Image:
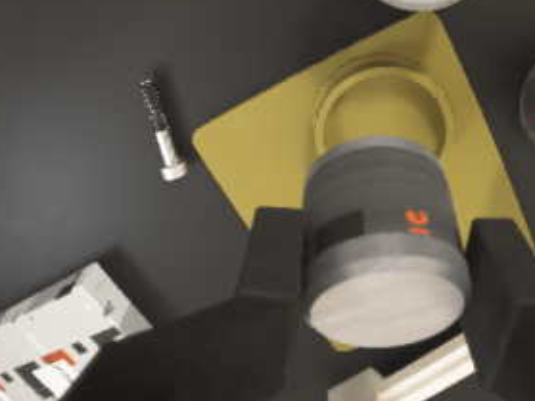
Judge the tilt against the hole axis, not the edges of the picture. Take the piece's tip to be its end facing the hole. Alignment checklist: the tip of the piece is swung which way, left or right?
right

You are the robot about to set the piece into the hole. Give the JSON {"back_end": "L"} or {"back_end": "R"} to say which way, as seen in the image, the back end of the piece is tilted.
{"back_end": "L"}

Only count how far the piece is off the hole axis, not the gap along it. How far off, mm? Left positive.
6.2 mm

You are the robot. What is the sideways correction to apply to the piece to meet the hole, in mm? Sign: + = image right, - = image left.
+6.2 mm

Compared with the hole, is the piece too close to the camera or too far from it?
Too far

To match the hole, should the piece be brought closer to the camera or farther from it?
Closer

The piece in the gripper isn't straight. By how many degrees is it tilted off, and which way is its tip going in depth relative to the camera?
19.9°, tip toward the camera

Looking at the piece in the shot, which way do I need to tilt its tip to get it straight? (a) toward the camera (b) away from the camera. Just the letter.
b

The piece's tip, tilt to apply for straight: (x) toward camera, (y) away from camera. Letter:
y
